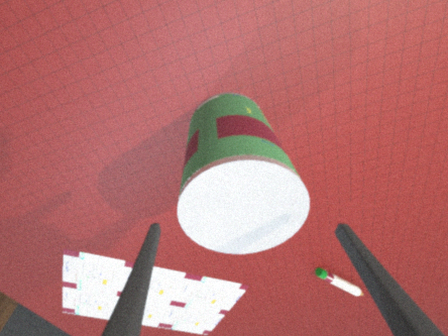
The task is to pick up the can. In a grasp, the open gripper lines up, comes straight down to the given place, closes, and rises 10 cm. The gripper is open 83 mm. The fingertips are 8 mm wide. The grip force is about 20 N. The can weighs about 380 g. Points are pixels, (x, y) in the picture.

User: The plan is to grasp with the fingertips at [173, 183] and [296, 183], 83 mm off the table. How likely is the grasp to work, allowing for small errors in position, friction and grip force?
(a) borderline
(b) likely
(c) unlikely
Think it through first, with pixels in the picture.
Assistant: Way in: clear.
The fingers overlap it by 27 mm from their tips.
Width at the pads: 73 mm
Once gripped, the pads press on it head-on.
Weight: about 380 g
Center of mass: [232, 160], 1 mm horizontally from the middle of where it's gripped
The pads can hold that.
Answer: b
